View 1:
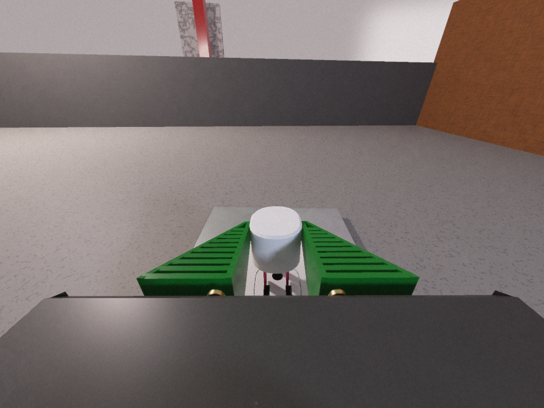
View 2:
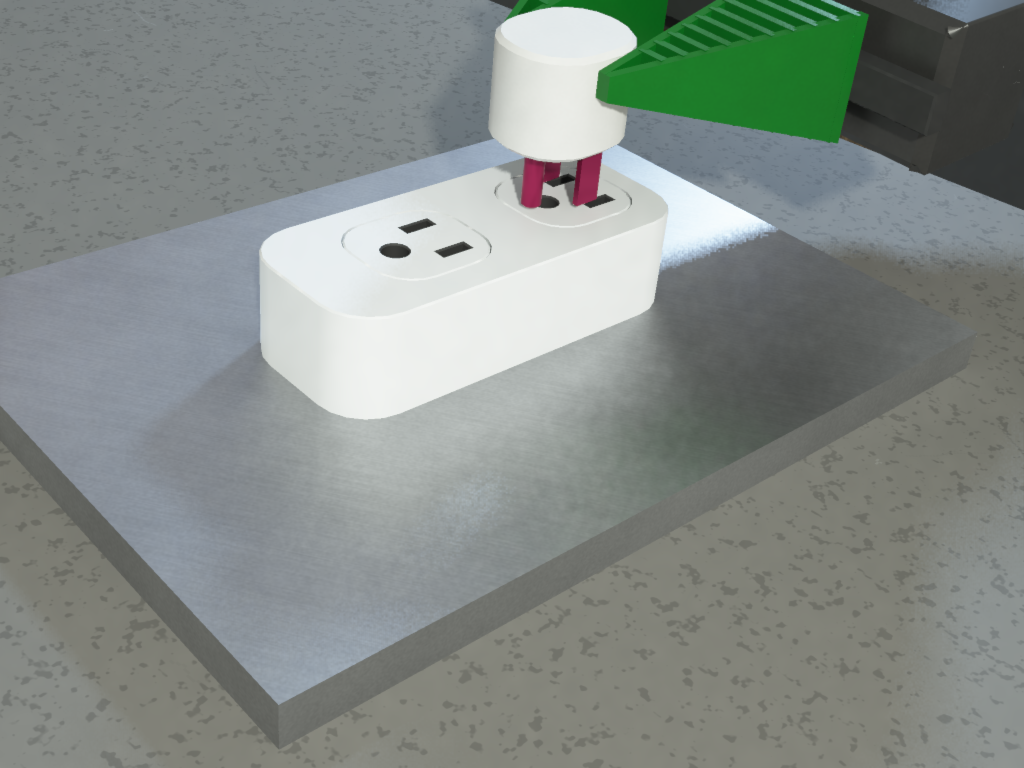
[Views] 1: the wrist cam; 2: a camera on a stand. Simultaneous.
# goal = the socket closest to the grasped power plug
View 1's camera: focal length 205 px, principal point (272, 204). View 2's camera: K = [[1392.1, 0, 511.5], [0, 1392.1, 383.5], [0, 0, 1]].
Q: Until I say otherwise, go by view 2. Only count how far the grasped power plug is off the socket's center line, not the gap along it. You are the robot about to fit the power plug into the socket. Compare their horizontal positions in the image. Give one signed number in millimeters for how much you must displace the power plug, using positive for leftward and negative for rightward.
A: -3.2 mm

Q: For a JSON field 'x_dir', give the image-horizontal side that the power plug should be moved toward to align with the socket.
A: right

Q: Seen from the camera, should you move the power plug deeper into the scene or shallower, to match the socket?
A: Deeper

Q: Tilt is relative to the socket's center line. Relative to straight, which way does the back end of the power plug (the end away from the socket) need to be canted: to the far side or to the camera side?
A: Far side

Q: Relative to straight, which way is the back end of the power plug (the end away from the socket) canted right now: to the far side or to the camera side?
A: Camera side
